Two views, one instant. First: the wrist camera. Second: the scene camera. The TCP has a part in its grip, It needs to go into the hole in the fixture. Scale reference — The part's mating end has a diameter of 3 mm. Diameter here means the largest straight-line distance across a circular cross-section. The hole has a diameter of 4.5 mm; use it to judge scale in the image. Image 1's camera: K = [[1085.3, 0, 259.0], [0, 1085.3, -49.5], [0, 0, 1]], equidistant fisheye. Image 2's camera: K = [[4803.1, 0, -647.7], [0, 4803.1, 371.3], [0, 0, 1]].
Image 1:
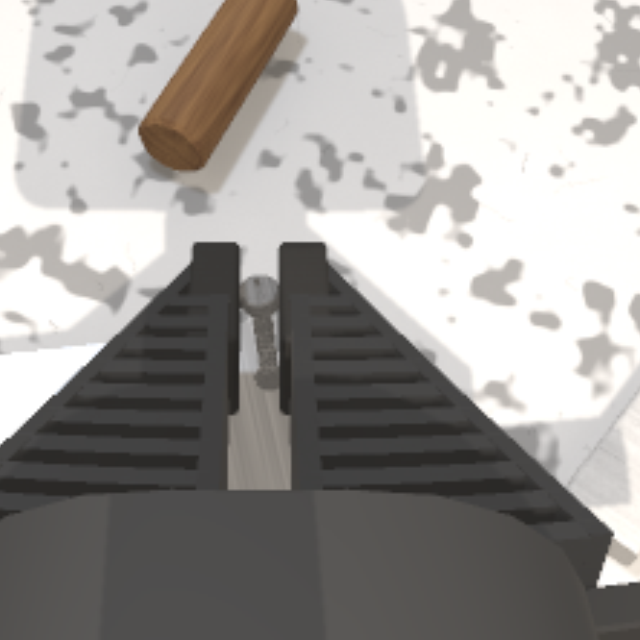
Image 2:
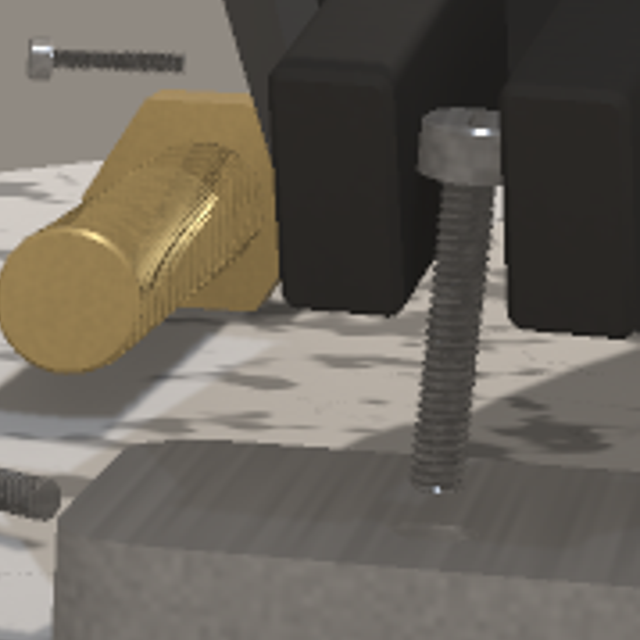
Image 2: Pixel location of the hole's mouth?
(433,532)
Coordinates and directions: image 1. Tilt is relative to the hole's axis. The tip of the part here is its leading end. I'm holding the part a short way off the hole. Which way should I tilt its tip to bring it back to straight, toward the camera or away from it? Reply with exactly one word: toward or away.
away
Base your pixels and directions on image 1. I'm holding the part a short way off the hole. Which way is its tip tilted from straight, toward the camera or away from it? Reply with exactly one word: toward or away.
toward
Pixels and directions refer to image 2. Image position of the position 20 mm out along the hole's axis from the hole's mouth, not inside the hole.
(455,166)
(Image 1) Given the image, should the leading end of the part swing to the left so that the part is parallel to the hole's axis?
Yes
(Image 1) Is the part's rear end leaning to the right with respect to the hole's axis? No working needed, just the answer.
No
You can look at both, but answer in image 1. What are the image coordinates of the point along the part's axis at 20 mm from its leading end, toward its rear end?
(258,291)
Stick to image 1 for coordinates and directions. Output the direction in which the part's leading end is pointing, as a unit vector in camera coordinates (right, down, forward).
[0.07, 0.81, 0.58]
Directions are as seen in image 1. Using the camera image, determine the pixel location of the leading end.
(268,366)
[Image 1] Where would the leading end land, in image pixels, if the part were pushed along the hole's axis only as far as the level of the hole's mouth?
(268,373)
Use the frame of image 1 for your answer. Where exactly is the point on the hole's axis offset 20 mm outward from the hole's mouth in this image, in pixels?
(270,314)
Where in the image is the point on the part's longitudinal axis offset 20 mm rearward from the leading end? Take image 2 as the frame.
(476,126)
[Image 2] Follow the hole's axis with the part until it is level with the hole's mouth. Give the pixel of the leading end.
(432,534)
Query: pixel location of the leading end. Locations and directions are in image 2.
(435,486)
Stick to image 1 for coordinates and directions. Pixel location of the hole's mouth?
(269,377)
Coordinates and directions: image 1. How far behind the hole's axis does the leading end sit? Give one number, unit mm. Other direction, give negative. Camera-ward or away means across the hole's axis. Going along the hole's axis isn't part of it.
0.7
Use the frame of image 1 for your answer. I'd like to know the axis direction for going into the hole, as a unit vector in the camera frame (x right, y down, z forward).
[0.00, 0.76, 0.65]
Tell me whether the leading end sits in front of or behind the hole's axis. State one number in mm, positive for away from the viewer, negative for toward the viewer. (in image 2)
-0.7
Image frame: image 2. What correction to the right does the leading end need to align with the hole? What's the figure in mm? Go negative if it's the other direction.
0.0
